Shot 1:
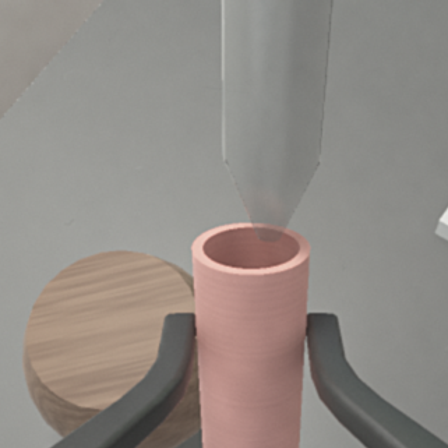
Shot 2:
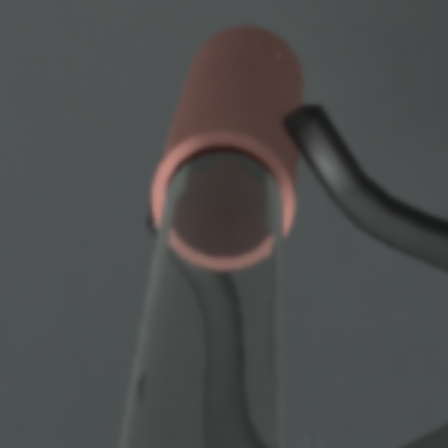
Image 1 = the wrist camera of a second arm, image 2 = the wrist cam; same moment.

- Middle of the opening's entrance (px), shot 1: [251, 246]
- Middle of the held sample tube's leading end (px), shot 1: [269, 237]
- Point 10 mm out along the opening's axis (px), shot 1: [251, 203]
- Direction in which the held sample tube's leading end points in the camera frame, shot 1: [-0.02, 0.81, 0.58]
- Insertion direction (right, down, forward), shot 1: [0.00, 0.84, 0.55]
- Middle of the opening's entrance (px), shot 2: [222, 202]
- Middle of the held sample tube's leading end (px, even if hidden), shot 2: [227, 171]
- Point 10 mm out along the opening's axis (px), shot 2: [218, 223]
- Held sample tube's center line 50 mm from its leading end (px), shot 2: [215, 295]
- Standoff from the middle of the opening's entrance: 0.3 mm
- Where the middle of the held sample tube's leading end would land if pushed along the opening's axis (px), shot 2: [227, 170]
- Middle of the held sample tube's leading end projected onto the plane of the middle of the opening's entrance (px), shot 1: [269, 238]
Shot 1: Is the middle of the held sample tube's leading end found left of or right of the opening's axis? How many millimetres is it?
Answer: Right, 3.9 mm
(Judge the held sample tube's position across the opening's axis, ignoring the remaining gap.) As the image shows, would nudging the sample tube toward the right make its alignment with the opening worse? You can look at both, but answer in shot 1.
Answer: Yes
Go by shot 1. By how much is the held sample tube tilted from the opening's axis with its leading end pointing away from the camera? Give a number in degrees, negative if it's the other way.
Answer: +2.3
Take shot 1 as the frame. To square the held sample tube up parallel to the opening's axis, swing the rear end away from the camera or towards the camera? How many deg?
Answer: Away, 2.3°
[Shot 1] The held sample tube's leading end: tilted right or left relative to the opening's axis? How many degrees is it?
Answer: Left, 1.0°
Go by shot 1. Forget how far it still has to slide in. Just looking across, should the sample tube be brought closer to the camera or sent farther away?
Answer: closer
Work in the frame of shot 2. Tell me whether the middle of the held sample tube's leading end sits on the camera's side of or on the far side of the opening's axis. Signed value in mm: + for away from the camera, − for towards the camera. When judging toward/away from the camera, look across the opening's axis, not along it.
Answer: -6.0
